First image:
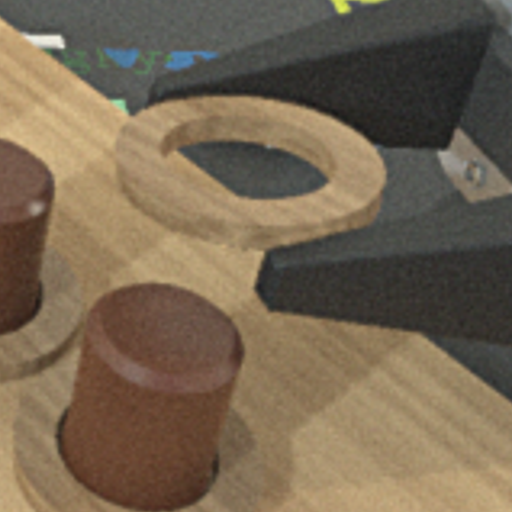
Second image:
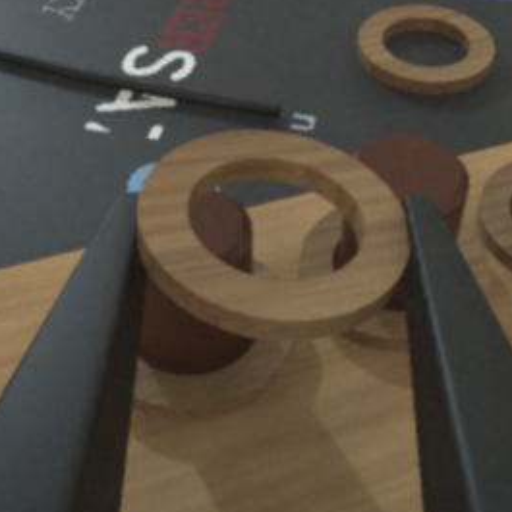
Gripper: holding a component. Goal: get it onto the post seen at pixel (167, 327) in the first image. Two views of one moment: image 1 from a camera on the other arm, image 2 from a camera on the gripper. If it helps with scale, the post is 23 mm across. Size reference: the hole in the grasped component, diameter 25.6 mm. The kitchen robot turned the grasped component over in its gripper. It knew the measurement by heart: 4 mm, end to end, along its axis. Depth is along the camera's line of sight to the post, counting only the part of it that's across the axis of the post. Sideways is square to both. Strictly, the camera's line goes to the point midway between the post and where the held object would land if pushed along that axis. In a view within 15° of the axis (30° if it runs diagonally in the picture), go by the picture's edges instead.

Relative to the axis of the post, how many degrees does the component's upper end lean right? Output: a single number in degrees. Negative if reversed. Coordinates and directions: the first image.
-6
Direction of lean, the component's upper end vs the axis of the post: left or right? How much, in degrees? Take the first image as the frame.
6 deg left
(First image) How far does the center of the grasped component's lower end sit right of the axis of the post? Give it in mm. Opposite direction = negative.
+5.3
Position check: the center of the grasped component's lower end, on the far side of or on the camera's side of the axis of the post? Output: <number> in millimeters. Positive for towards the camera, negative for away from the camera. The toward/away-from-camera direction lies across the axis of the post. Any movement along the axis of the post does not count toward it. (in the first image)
-21.4
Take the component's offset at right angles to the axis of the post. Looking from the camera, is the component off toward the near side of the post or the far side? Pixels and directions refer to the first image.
Far side
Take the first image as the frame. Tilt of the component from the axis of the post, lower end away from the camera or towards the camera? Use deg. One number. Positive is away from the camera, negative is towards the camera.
-6
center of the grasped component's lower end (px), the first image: (243, 180)
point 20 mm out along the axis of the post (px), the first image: (193, 223)
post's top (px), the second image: (184, 223)
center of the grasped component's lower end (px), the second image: (272, 237)
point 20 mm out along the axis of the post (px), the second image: (175, 131)
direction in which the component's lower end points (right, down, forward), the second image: [-0.20, 0.72, 0.67]
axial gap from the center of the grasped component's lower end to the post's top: 13.8 mm
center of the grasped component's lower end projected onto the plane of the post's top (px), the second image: (272, 297)
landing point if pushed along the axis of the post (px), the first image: (225, 248)
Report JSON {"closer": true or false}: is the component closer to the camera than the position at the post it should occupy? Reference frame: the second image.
{"closer": true}
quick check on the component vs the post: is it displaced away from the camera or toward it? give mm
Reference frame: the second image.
toward the camera, 17.3 mm
